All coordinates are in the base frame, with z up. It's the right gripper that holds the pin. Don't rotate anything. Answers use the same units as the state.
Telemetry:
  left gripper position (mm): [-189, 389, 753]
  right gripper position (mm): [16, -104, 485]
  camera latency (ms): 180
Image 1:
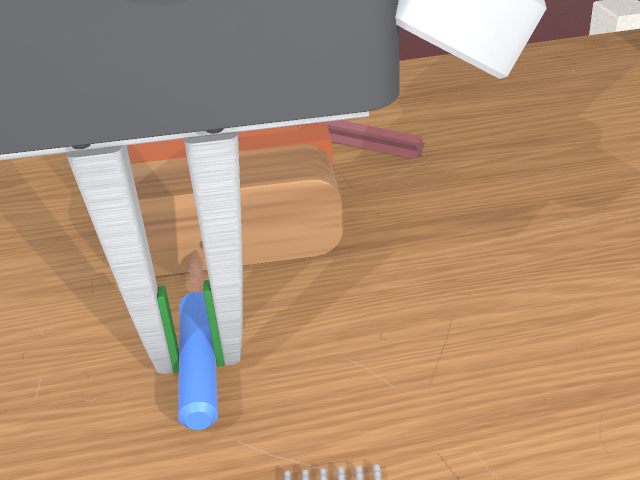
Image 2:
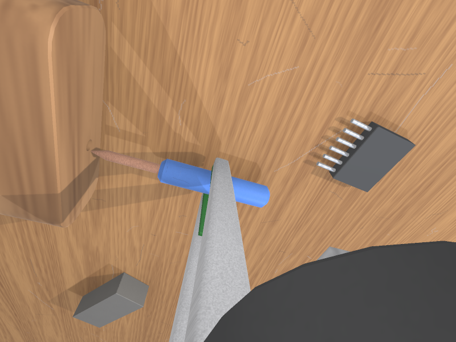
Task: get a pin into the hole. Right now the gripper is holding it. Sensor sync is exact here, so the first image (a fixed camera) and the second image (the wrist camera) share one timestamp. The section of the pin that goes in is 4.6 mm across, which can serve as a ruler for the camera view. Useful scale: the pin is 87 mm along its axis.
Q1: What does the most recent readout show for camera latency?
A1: 180 ms
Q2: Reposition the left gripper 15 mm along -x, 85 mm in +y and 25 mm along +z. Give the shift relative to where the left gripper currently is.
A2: [-15, 85, 25]
